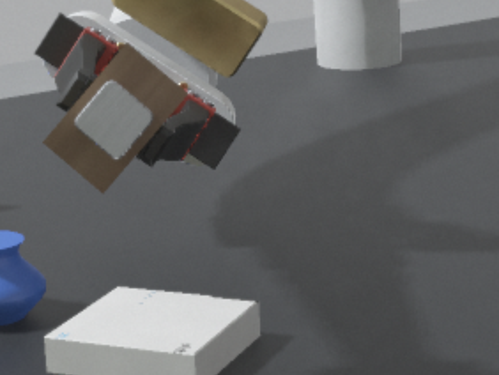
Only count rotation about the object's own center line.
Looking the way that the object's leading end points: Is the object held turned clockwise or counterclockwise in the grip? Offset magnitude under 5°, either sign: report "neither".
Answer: Counterclockwise
